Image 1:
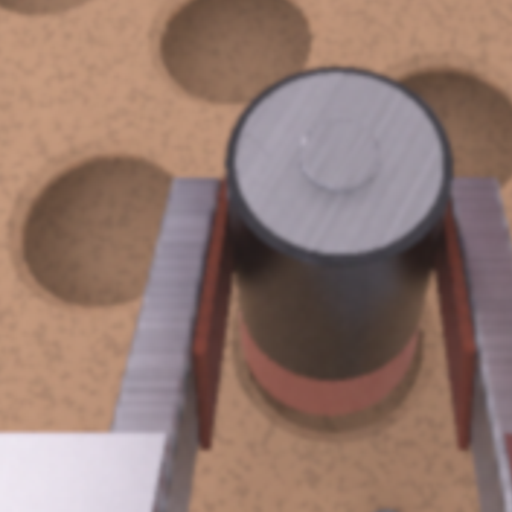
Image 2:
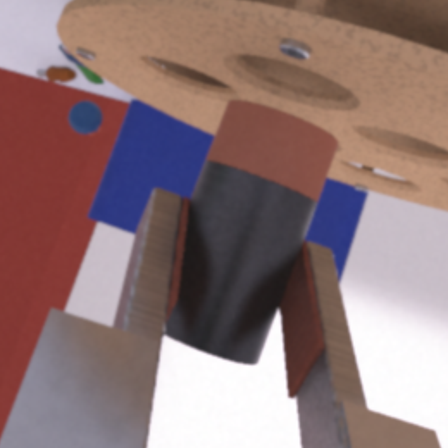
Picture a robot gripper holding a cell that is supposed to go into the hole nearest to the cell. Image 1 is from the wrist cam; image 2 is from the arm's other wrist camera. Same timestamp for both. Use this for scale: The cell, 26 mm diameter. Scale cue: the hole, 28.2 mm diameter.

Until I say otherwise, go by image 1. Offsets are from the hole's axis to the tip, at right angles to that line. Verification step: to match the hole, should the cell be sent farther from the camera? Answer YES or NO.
YES
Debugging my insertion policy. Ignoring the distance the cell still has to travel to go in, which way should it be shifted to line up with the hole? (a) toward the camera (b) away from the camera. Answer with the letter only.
b
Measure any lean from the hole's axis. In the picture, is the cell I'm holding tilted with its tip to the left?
Yes
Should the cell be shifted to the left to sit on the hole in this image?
No
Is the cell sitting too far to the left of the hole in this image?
Yes
